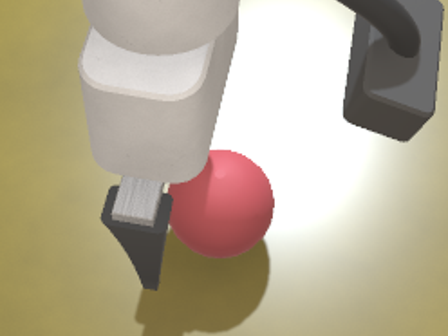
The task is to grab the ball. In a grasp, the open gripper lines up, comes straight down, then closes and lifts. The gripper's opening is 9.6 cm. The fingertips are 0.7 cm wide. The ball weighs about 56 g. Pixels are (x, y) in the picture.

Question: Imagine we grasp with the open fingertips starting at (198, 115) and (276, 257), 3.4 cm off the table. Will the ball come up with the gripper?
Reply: Yes
